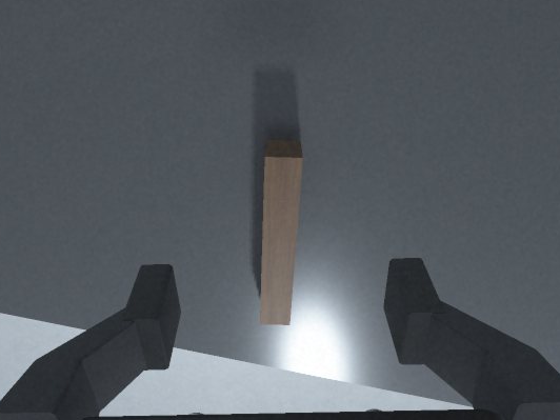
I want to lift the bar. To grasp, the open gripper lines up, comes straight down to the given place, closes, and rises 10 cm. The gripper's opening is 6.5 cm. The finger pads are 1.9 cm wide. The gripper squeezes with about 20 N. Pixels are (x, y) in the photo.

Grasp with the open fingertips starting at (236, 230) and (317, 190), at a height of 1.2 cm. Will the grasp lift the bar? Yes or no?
Yes
